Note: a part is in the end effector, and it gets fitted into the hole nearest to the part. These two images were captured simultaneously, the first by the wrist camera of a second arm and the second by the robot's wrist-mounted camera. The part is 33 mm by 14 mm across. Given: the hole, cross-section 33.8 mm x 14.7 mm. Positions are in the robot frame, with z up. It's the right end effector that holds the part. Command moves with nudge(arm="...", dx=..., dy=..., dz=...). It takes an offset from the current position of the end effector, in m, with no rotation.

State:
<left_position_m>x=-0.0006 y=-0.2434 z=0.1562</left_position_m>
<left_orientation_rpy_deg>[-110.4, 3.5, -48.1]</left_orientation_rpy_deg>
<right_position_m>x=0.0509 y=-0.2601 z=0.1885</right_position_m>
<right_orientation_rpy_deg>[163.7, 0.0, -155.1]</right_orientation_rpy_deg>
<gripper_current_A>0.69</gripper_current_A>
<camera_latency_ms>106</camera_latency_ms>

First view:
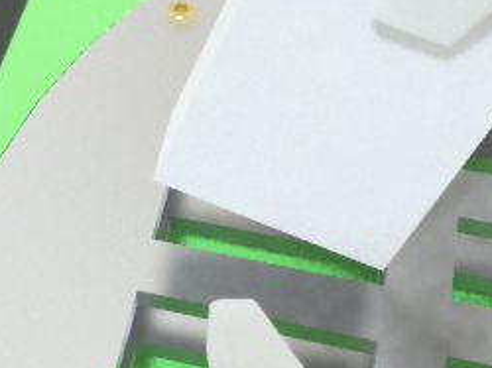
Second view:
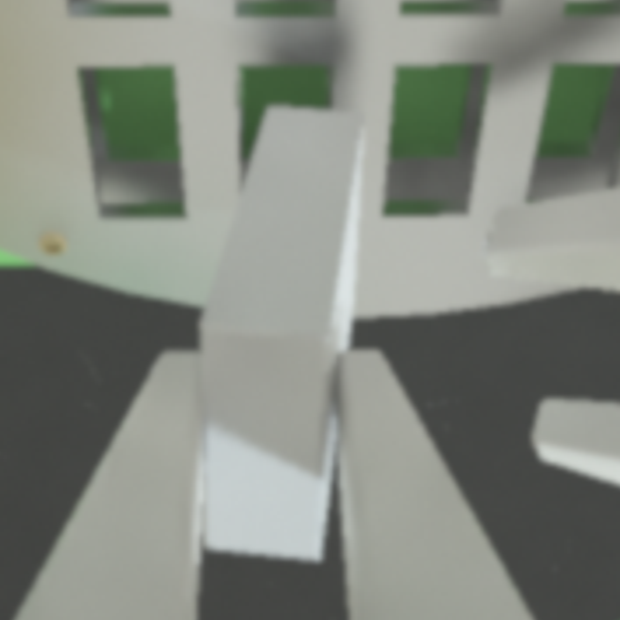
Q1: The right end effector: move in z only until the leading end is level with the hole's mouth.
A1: nudge(arm="right", dx=0.0000, dy=0.0000, dz=-0.0125)
